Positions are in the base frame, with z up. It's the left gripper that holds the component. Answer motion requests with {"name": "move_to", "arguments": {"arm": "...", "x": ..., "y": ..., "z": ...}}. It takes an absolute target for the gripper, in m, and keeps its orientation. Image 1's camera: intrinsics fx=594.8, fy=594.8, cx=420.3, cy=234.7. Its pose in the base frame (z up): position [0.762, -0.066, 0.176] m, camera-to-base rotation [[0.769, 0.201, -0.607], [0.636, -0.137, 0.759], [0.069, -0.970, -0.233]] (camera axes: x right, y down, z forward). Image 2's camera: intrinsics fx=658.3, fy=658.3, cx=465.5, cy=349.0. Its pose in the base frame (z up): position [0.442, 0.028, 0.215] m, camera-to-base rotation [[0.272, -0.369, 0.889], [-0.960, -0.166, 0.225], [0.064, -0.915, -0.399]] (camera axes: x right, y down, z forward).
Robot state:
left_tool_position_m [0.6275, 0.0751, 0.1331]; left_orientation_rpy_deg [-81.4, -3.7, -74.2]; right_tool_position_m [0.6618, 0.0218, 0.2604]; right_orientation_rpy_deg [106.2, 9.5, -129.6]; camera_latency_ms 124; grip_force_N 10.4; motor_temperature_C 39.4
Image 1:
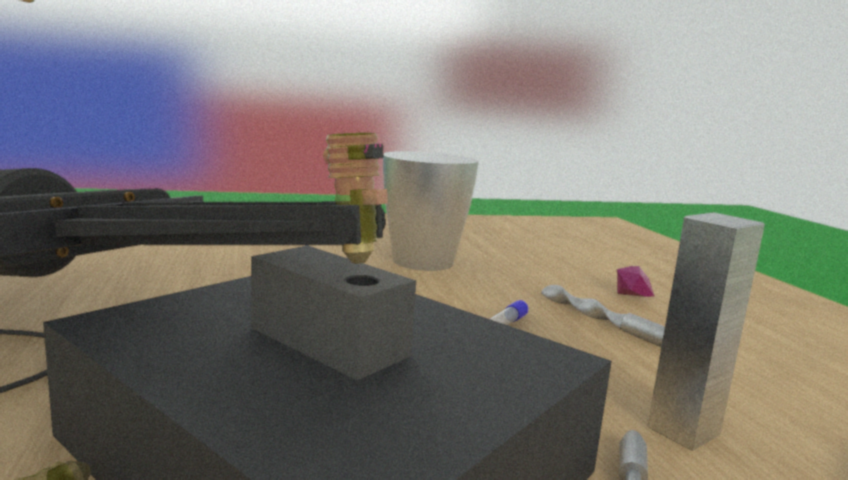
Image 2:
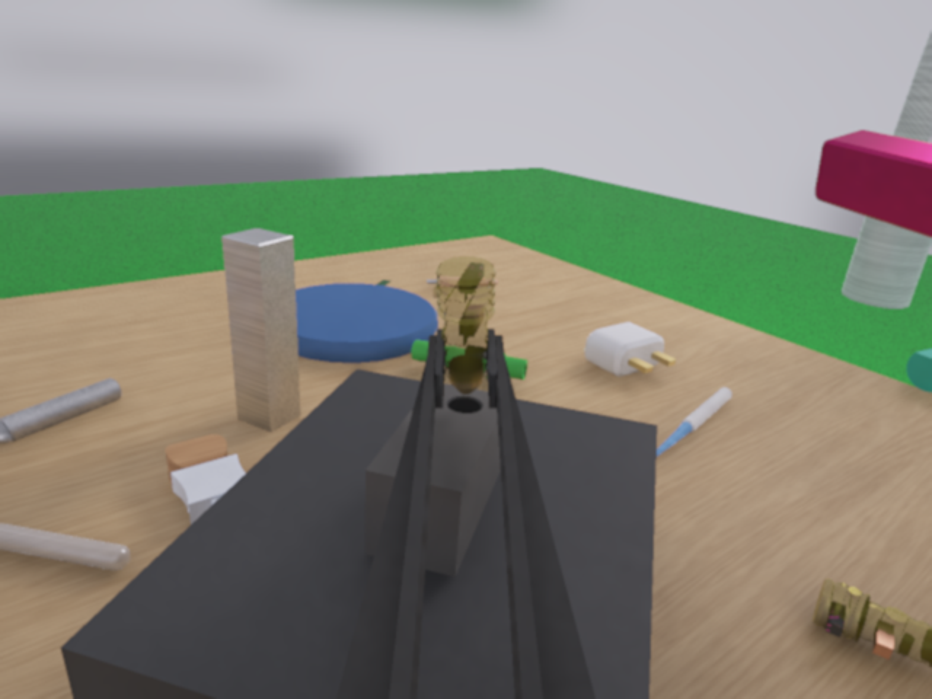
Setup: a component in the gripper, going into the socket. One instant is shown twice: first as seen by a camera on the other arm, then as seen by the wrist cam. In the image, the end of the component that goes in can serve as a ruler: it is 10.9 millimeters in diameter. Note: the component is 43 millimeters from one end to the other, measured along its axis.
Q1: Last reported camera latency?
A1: 124 ms
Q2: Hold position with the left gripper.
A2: {"name": "move_to", "arguments": {"arm": "left", "x": 0.6275, "y": 0.0751, "z": 0.1331}}
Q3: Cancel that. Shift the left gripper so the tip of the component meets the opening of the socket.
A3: {"name": "move_to", "arguments": {"arm": "left", "x": 0.6290, "y": 0.0756, "z": 0.1271}}
